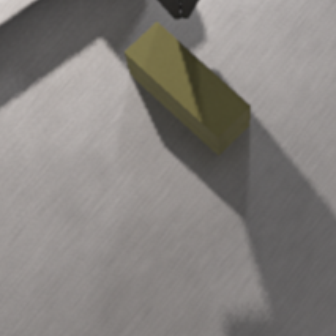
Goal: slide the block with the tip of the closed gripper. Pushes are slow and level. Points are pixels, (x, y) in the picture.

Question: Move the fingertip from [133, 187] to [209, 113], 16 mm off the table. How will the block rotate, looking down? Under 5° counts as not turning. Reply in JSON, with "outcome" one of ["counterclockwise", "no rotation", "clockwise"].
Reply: {"outcome": "counterclockwise"}
